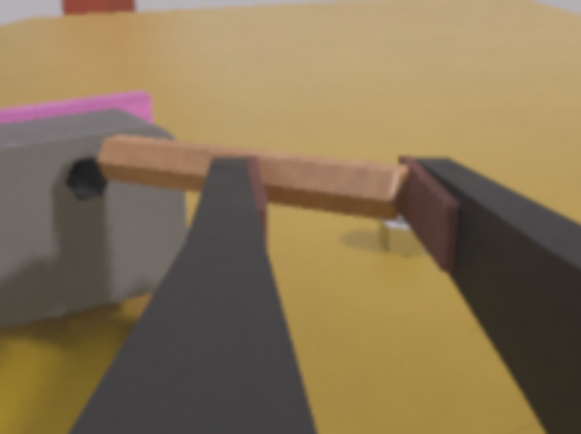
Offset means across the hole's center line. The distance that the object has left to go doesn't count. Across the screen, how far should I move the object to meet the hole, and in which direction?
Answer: 2.9 mm to the left
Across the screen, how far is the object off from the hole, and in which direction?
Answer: 2.9 mm to the right
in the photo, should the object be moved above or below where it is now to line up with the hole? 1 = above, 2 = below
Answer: 2
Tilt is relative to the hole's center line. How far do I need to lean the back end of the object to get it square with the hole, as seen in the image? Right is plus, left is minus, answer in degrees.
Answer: -32.8°
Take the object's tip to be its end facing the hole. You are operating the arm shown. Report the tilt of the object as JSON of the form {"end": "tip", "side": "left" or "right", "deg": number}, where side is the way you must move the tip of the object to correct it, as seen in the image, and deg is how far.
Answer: {"end": "tip", "side": "right", "deg": 32.8}
